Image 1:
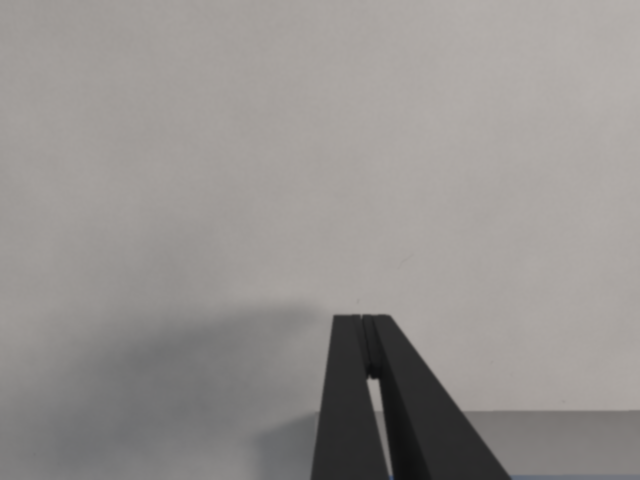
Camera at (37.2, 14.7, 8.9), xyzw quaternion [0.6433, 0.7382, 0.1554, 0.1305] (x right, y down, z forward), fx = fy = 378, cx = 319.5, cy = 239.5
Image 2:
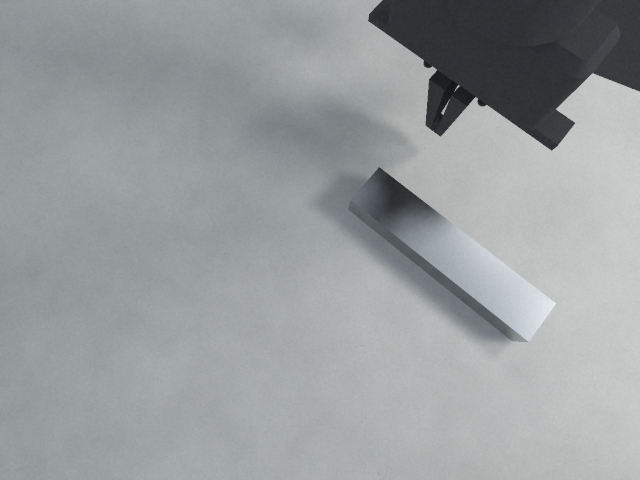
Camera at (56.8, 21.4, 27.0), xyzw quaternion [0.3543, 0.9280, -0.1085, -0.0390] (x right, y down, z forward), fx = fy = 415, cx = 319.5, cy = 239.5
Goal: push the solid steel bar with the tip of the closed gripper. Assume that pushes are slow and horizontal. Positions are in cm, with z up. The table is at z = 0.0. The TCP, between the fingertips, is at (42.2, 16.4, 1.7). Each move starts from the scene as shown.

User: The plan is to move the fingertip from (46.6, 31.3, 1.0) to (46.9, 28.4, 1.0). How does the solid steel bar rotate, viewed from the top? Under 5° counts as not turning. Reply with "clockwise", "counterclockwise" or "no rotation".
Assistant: no rotation

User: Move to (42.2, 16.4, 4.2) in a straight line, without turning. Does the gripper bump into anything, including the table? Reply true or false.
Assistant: false

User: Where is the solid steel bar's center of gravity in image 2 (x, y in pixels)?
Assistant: (445, 253)

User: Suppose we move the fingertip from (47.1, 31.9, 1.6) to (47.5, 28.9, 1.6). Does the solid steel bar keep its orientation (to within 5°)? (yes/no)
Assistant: yes

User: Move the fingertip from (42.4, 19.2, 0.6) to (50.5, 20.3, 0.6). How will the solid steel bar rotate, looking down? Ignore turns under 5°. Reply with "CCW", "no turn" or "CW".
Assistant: CCW
